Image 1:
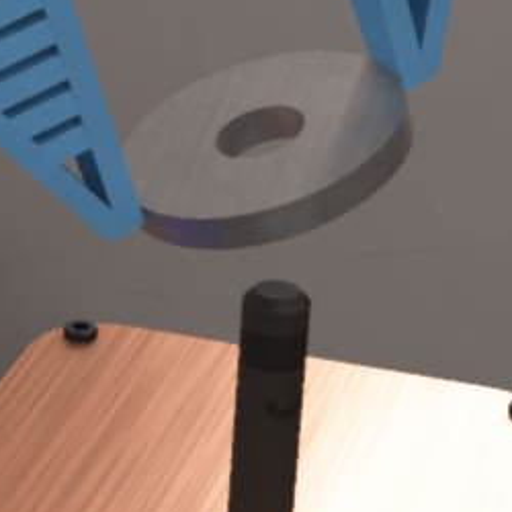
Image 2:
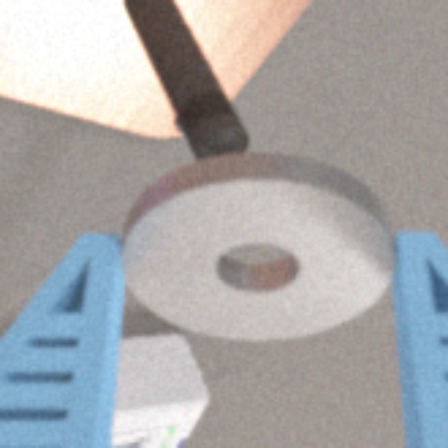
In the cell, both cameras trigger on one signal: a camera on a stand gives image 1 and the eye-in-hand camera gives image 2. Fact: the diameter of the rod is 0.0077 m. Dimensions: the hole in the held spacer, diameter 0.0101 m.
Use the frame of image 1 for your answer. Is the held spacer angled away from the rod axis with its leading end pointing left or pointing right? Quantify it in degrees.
Right, 19°
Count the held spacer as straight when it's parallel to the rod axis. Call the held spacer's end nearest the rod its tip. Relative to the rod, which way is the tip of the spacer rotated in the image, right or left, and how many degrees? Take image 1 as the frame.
Right, 19 degrees
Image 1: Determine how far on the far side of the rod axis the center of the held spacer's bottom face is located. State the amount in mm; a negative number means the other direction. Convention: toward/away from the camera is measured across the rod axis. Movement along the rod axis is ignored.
0.0
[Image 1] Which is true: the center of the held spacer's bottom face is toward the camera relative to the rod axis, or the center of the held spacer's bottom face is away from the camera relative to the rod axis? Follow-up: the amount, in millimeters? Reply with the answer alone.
0.0 mm
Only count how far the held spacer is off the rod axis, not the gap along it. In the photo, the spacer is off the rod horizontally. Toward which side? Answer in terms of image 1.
The left side
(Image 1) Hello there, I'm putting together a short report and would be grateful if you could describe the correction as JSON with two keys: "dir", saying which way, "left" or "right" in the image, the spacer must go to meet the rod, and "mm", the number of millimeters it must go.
{"dir": "right", "mm": 1.8}
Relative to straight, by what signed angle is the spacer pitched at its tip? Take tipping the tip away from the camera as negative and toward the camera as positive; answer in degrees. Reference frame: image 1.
-10°
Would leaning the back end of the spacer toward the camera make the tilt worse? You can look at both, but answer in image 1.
Yes
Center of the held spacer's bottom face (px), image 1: (270, 164)
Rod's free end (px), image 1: (277, 289)
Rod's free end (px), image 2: (226, 155)
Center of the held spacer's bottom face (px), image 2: (257, 240)
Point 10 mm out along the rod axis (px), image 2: (254, 211)
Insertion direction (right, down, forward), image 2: [-0.36, -0.73, 0.58]
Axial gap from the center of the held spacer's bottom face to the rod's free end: 14.9 mm
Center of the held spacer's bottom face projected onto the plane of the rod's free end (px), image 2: (214, 154)
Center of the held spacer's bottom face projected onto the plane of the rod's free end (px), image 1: (261, 288)
